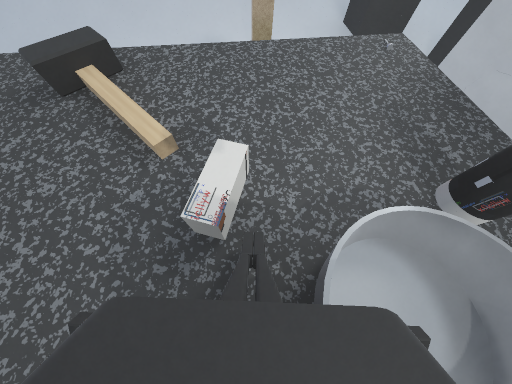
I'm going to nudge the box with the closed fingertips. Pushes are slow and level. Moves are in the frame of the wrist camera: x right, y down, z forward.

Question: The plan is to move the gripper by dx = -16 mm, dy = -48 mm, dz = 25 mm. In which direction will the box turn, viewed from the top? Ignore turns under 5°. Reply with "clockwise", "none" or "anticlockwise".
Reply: anticlockwise
